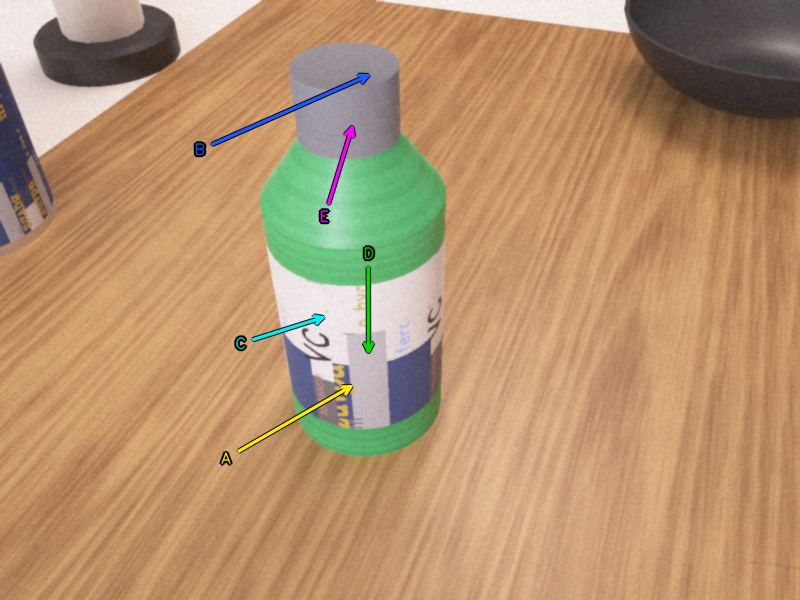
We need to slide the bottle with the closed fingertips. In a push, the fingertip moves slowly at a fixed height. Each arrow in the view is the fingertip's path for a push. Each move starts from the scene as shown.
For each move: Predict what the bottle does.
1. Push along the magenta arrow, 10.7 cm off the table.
It starts to tip over.
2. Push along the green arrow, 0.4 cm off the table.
It slides along, and stays upright.
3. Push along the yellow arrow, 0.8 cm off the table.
It slides along, and stays upright.
